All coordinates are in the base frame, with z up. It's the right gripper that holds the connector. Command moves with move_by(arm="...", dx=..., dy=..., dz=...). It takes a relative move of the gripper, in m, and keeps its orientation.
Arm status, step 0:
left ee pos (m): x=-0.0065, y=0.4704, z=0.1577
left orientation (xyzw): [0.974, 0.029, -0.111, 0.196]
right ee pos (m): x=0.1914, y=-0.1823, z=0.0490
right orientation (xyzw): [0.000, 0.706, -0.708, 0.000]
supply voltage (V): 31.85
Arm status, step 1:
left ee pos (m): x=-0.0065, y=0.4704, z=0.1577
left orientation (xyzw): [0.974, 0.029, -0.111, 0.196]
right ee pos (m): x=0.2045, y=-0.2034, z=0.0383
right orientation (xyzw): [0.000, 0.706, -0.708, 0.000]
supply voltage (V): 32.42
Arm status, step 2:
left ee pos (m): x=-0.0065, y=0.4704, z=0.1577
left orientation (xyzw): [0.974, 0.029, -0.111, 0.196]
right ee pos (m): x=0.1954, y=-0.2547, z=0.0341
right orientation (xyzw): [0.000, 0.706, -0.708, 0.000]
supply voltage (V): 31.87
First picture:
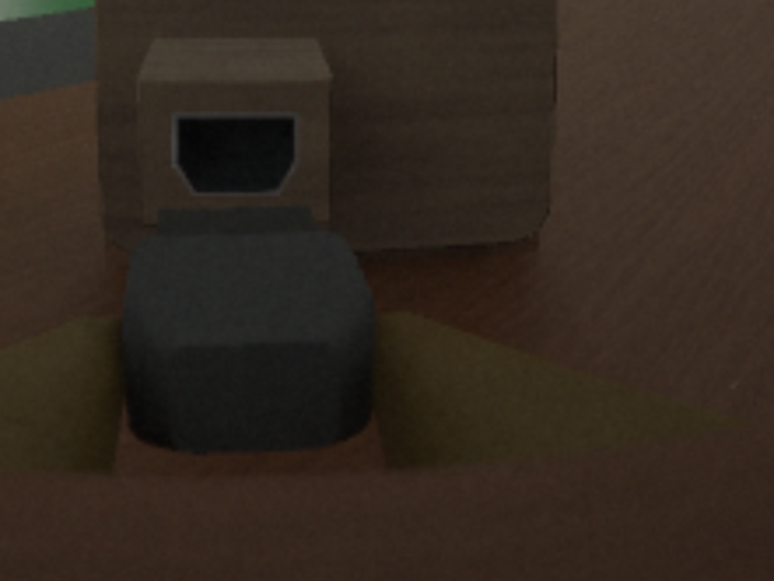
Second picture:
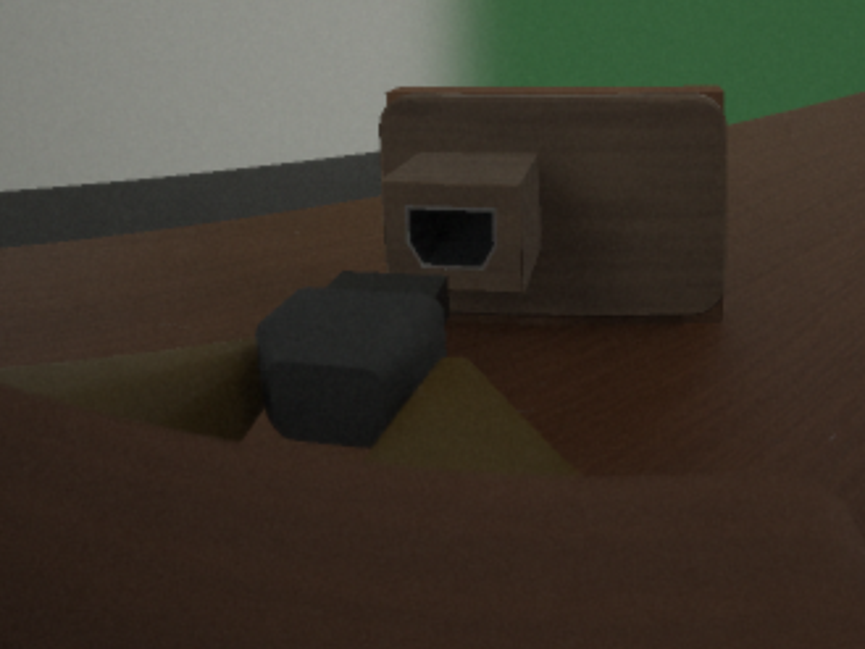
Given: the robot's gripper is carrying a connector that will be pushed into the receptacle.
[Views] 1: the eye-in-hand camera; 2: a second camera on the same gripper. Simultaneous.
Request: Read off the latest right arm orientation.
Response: [0.000, 0.706, -0.708, 0.000]

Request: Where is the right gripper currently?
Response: x=0.1954, y=-0.2547, z=0.0341
